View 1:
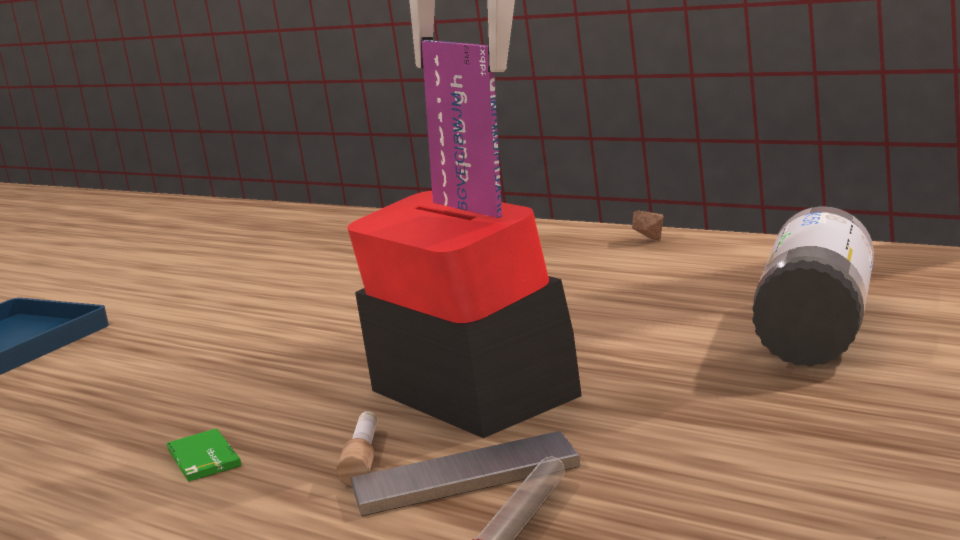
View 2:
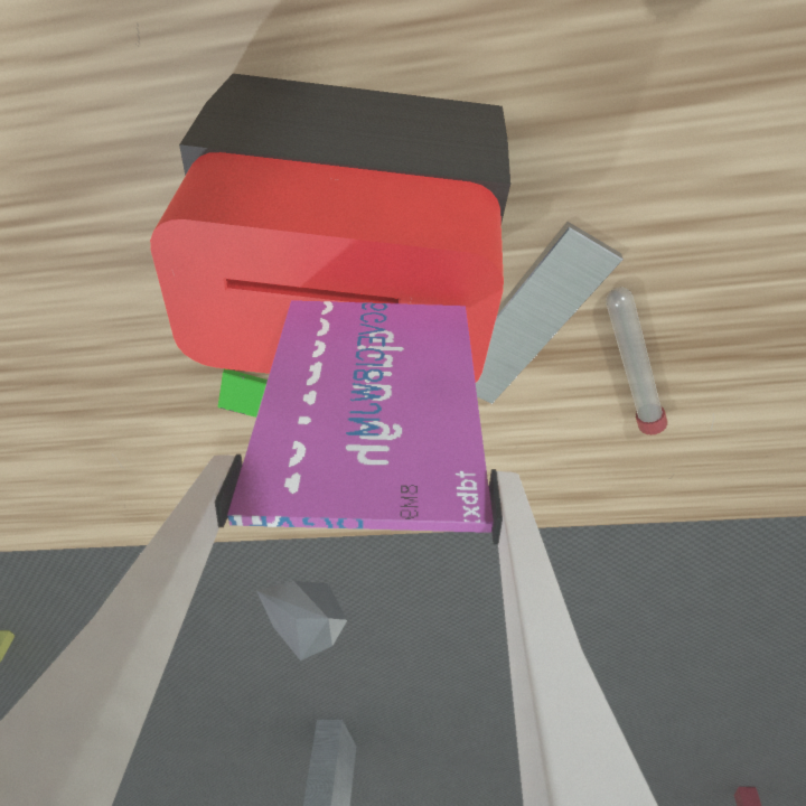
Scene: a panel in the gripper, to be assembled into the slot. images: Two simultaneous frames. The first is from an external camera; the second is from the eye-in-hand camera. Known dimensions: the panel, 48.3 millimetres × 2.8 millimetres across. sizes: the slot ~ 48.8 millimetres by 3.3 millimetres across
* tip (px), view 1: (466, 209)
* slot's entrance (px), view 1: (443, 212)
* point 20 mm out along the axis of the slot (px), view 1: (433, 173)
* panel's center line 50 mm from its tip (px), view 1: (459, 104)
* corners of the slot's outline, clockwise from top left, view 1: (413, 208), (418, 205), (475, 217), (470, 219)
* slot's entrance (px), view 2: (312, 294)
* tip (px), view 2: (378, 307)
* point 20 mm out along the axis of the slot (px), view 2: (299, 343)
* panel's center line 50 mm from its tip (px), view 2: (369, 423)
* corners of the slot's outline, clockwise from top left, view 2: (225, 280), (398, 299), (397, 308), (226, 289)
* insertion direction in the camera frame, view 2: [0.07, -0.75, 0.66]
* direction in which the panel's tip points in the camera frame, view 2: [0.01, -0.62, 0.78]
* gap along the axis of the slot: 3.4 mm
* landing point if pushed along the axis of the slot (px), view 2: (379, 299)
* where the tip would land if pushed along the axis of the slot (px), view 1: (468, 216)
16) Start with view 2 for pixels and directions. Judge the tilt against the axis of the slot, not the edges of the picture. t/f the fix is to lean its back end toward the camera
false
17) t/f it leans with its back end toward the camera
true
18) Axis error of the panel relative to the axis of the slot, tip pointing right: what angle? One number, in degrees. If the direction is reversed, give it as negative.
-1.2
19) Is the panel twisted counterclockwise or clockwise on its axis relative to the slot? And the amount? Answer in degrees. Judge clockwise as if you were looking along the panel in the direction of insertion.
counterclockwise, 3.5°
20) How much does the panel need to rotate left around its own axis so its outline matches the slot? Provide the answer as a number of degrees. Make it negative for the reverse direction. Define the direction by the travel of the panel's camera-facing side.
-3.5
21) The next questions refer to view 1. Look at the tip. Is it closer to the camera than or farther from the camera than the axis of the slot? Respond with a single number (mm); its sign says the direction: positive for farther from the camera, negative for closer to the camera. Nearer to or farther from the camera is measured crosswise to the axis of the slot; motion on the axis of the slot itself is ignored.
-15.7
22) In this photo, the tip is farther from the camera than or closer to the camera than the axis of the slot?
closer
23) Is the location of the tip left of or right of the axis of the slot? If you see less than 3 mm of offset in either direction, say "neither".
right
